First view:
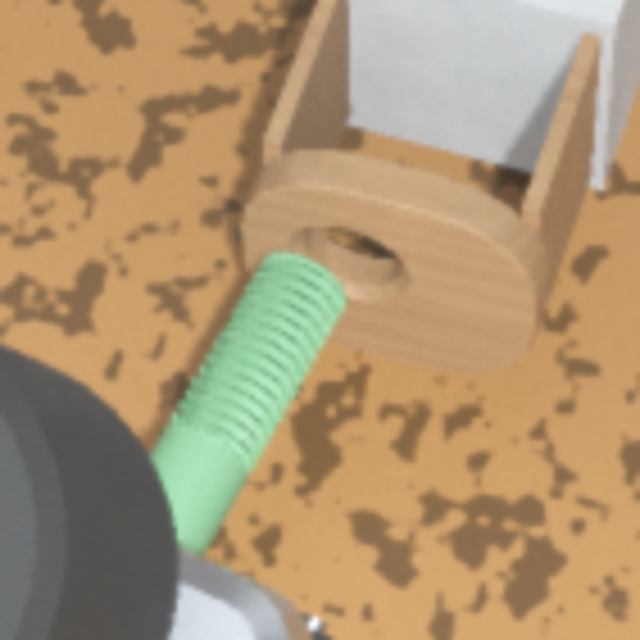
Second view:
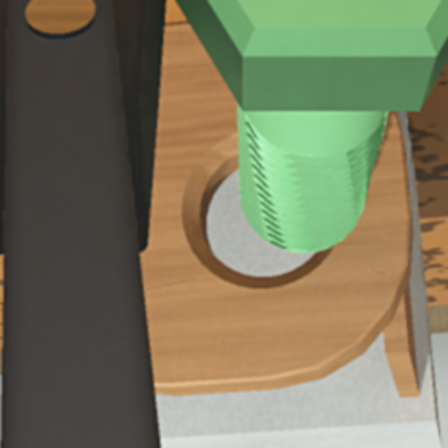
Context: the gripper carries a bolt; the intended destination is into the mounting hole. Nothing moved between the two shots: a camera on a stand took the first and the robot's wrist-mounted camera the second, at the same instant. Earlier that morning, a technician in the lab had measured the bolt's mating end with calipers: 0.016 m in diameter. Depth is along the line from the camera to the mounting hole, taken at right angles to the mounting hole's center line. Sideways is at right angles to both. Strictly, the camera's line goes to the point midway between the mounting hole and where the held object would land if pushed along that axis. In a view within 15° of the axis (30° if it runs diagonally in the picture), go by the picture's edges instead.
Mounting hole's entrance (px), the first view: (348, 264)
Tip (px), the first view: (306, 279)
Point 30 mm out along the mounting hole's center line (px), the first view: (292, 414)
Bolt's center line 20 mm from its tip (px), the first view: (251, 374)
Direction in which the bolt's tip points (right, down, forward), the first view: [0.45, -0.81, 0.39]
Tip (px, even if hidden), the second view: (302, 193)
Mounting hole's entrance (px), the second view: (262, 206)
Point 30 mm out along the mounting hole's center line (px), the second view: (225, 130)
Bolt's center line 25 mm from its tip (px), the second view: (310, 124)
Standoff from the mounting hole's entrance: 5.1 mm
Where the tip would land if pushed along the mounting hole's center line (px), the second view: (307, 205)
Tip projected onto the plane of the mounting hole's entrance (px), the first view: (315, 254)
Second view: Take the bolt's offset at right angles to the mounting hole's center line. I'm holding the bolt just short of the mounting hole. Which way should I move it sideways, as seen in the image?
Left.
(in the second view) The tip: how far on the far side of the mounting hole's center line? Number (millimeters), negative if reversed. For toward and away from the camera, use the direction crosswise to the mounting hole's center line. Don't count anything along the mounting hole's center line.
-2.3
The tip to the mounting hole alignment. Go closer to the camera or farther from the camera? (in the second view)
Farther
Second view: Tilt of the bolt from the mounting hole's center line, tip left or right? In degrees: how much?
8° left
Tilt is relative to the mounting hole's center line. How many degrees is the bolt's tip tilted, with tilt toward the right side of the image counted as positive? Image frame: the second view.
-8°
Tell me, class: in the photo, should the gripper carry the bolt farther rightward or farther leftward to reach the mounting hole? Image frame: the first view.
It should carry it farther rightward.
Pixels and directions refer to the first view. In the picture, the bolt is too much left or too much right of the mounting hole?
Too much left
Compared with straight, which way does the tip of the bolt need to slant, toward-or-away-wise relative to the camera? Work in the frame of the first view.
Away from the camera
